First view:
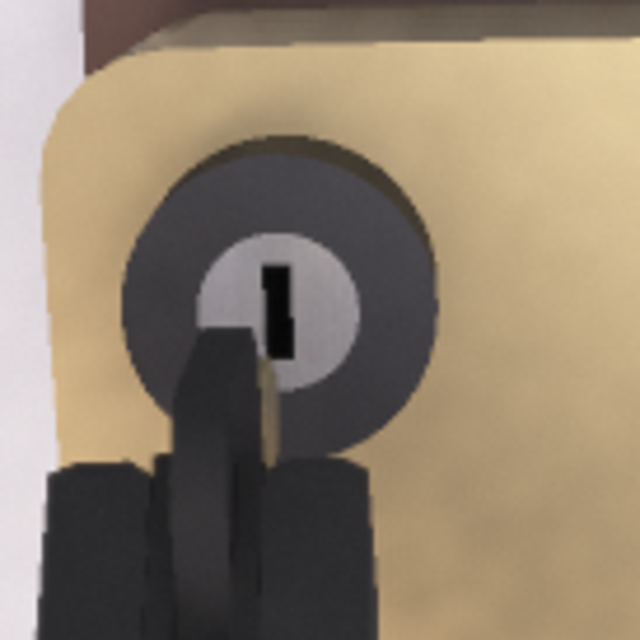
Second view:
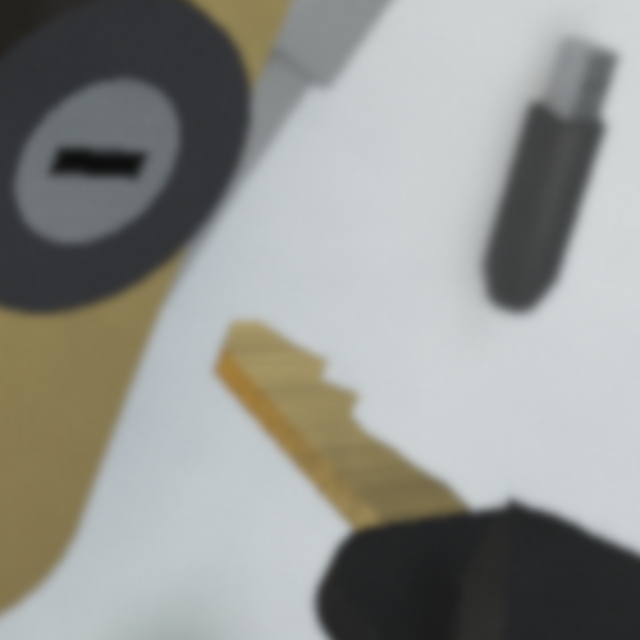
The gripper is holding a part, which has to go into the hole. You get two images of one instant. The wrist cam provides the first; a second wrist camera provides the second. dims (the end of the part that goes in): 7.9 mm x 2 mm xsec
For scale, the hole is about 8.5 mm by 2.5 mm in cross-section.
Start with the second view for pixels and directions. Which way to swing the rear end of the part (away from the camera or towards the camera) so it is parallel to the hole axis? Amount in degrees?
0°

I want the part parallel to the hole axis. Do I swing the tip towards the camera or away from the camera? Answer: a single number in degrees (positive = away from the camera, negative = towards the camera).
0
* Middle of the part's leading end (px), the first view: (264, 389)
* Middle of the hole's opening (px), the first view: (278, 312)
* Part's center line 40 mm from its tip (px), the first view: (212, 595)
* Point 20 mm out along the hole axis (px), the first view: (259, 375)
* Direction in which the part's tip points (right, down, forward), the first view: [0.04, -0.25, 0.97]
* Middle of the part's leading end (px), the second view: (240, 331)
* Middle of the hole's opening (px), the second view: (98, 162)
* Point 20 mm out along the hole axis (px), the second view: (238, 311)
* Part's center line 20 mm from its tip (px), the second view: (422, 526)
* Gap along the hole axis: 21.6 mm
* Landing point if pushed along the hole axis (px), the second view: (89, 168)
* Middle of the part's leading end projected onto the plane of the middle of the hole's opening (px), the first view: (284, 319)

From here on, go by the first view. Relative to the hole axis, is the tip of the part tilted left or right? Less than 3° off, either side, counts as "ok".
ok
